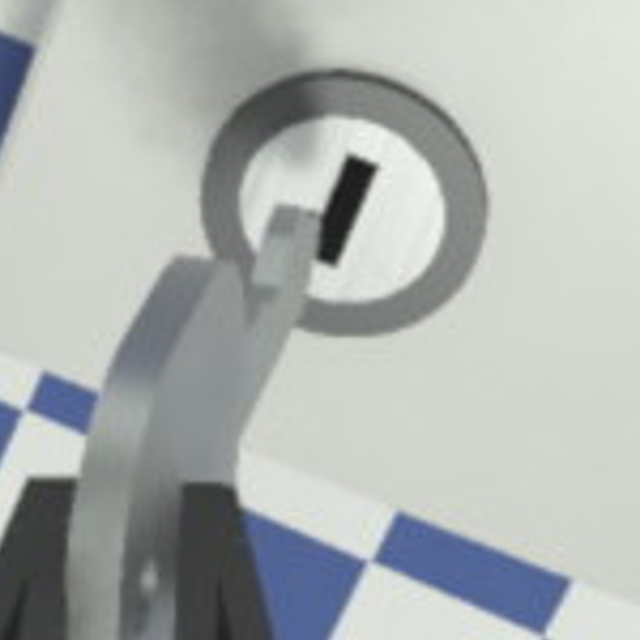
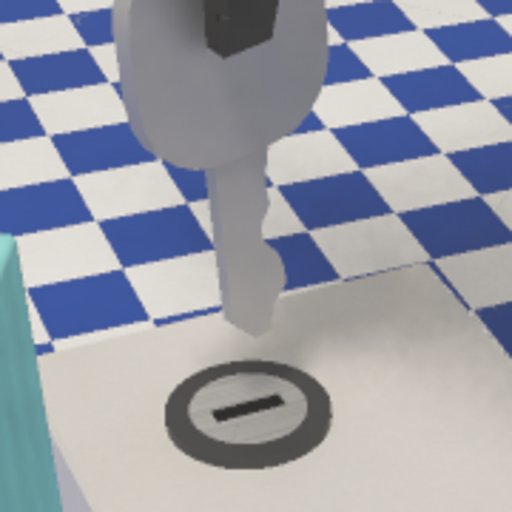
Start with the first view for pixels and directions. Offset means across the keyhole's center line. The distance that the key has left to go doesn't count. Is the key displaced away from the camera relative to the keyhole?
No
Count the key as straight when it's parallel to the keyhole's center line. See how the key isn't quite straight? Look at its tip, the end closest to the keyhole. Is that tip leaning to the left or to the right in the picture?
Right
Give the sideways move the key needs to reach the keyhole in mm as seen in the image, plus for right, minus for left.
+2.1 mm
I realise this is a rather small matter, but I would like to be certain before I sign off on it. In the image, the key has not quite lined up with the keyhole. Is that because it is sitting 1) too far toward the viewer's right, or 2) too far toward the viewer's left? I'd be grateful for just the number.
2
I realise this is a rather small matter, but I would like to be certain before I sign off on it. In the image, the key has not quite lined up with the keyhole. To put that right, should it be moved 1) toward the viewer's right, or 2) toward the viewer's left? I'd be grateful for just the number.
1
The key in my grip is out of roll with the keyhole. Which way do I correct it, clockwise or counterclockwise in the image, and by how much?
Clockwise, by 17°.
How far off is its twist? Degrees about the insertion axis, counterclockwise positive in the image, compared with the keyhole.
+17
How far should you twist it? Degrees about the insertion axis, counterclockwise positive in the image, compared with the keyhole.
-17
